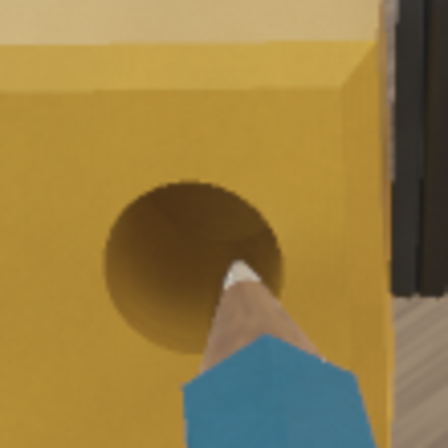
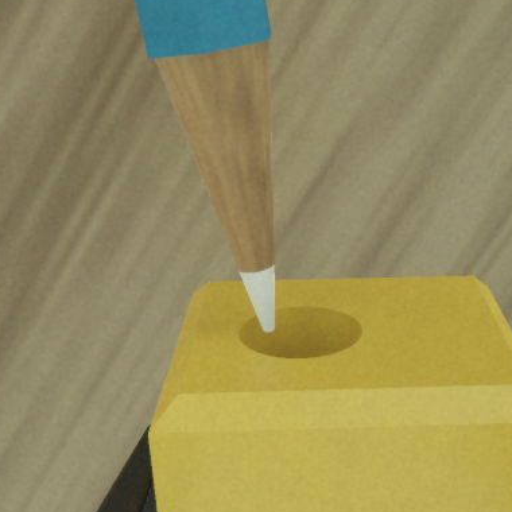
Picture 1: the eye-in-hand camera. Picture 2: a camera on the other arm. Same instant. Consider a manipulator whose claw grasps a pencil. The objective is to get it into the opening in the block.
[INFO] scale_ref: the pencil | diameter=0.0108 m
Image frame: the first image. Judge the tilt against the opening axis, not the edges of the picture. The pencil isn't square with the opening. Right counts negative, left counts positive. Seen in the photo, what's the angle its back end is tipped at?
-8°

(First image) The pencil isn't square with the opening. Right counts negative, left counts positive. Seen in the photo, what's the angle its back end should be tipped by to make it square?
8°

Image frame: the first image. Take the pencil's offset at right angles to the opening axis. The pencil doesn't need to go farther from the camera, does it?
Yes, it does.

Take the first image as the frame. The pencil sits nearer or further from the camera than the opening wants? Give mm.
Nearer, 0.8 mm.

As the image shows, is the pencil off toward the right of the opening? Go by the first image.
Yes

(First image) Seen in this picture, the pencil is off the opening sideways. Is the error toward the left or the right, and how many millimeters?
Toward the right, 2.8 mm

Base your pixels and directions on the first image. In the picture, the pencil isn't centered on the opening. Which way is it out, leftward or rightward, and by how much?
Rightward, 2.8 mm
